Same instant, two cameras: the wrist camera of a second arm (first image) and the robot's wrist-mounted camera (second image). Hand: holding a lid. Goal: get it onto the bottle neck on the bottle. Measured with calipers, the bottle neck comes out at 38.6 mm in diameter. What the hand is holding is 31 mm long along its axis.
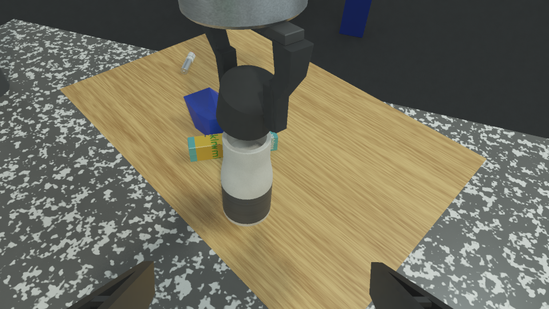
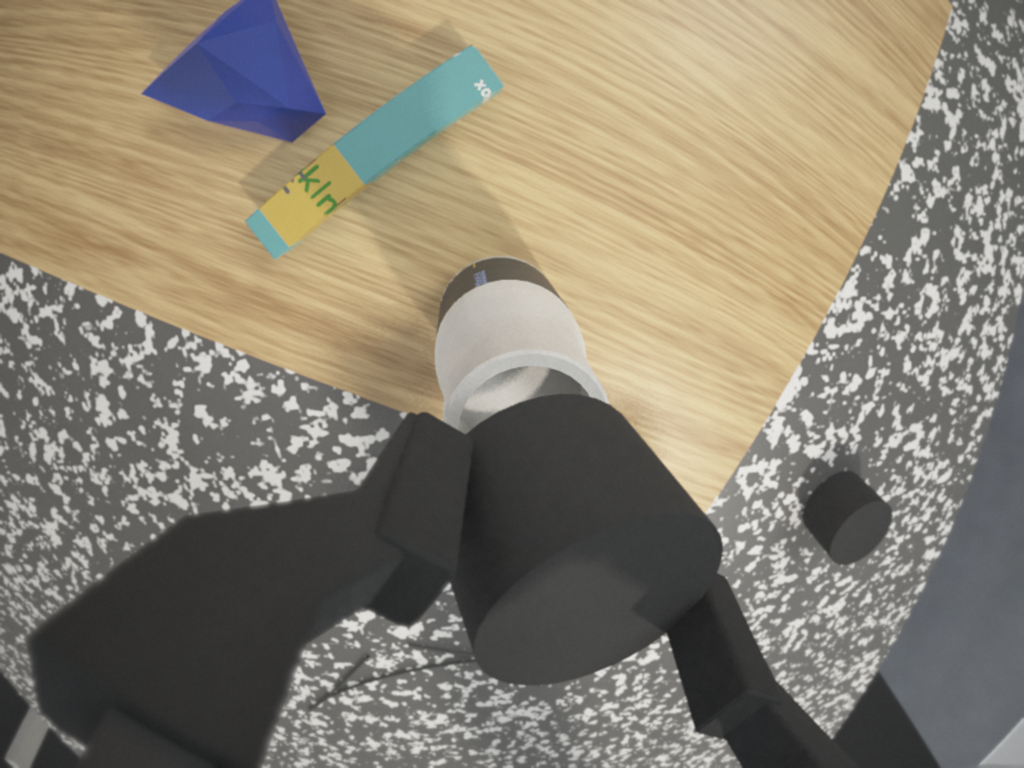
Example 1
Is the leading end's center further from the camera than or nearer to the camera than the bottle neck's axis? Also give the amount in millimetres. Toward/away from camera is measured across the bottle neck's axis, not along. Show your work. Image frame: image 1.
Image 1: leading end at [245, 116], bottle neck at [246, 135]
Image 2: leading end at [537, 487], bottle neck at [528, 431]
Let g be the gap along the axis, d the offset away from image 1's camera, and s the offset to the right in image 1
s ≈ -1.2 mm
In image 1 it looks 14.4 mm out along the axis: 0.73 g + 0.68 d = 14.4
In image 2 it looks 11.0 mm out along the axis: 0.49 g - 0.85 d - 0.16 s = 11.0
Solving: g = 20.5 mm, d = -0.9 mm
Answer: 0.9 mm nearer
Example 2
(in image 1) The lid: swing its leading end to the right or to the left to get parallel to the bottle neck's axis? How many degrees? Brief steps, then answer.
Leading end at [245, 116]
30 mm back along its center line: [251, 89]
If it were straight, that would be at [245, 82]
The difference has a component of 6.9 px to the right
At about 1.49 px/mm, that's 6.9 / 1.49 = 4.6 mm
Its rear end leans asin(4.6 / 30) = 9° that way, so its leading end points to the left
Answer: 9° right
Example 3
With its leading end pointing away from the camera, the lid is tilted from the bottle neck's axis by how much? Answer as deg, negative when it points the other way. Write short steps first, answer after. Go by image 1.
Leading end at [245, 116]
30 mm back along its center line: [251, 89]
If it were straight, that would be at [245, 82]
The difference has a component of 5.9 px nearer to the camera
At about 0.87 px/mm, that's 5.9 / 0.87 = 6.8 mm
Its rear end leans asin(6.8 / 30) = 13° that way, so its leading end points further from the camera
Answer: 13
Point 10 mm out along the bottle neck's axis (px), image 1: [246, 126]
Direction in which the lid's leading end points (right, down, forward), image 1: [-0.21, 0.50, 0.84]
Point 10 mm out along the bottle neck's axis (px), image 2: [534, 454]
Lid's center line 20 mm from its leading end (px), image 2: [579, 564]
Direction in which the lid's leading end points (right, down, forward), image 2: [-0.32, -0.51, 0.80]
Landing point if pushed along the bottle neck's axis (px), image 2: [525, 436]
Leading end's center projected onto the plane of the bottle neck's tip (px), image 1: [245, 136]
